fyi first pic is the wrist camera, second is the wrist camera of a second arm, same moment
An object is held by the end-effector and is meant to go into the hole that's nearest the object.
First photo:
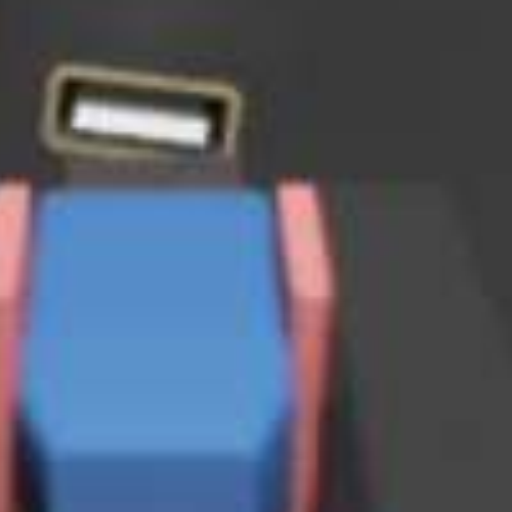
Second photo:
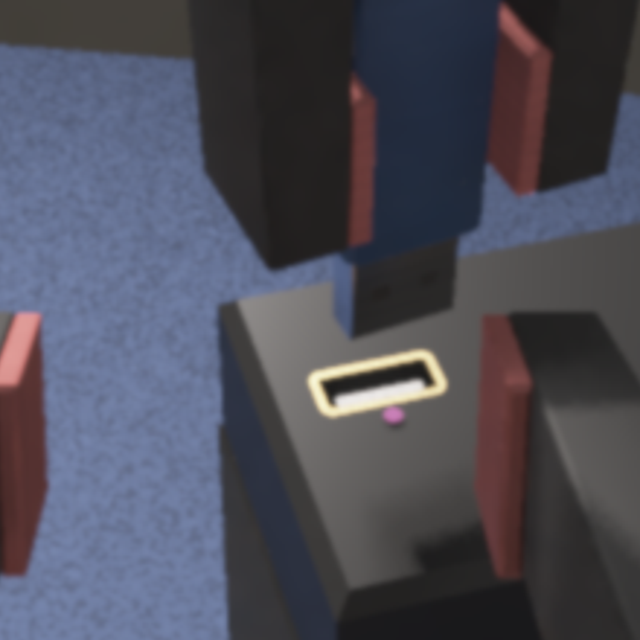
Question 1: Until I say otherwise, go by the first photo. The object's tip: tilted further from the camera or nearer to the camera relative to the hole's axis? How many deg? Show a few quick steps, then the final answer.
If it were straight, the object would be seen about 20° from end-on
It's seen about 21° from end-on
Its back end leans 21 - 20 = 1° further from the camera, so its tip points nearer to the camera
Final answer: nearer, 1 degree

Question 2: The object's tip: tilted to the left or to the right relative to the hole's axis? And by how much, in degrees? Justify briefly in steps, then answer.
Tip at (153, 184)
30 mm back along its center line: (153, 368)
If it were straight, that would be at (154, 361)
The difference has a component of 1.0 px to the left
At about 17.32 px/mm, that's 1.0 / 17.32 = 0.1 mm
Its back end leans asin(0.1 / 30) = 0° that way
Final answer: 0 degrees

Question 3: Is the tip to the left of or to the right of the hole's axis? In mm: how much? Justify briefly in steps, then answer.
Tip at (153, 184), hole at (141, 117)
Gap along the axis ≈ 11.1 mm
Pushed straight in, it lands at (153, 133)
Its miss has a component of 11.9 px to the right
Scale that way ≈ 13.68 px/mm
Offset = 11.9 / 13.68 = 0.9 mm
Final answer: right, 0.9 mm

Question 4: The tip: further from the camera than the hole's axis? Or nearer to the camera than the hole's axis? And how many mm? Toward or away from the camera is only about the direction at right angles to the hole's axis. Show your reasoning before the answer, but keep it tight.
The first photo: tip at (153, 184), hole at (141, 117)
The second photo: tip at (393, 312), hole at (377, 383)
Let g be the gap along the axis, d the offset away from the first photo's camera, and s the offset to the right in the first photo
s ≈ 0.9 mm
In the first photo it looks 4.6 mm out along the axis: 0.31 g + 0.95 d - 0.01 s = 4.6
In the second photo it looks 7.4 mm out along the axis: 0.71 g - 0.63 d + 0.32 s = 7.4
Solving: g = 11.1 mm, d = 1.2 mm
Final answer: further, 1.2 mm

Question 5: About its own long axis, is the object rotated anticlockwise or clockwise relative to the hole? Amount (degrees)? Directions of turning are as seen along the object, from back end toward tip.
anticlockwise, 8 degrees

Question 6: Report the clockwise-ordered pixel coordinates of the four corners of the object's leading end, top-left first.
(66, 154), (241, 154), (240, 215), (67, 215)

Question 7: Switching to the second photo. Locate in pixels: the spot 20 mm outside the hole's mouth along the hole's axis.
(382, 242)

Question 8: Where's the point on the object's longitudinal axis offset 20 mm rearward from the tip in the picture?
(400, 161)

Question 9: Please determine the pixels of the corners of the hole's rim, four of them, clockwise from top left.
(315, 378), (424, 356), (440, 387), (329, 410)

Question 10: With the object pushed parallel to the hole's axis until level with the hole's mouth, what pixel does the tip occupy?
(389, 388)
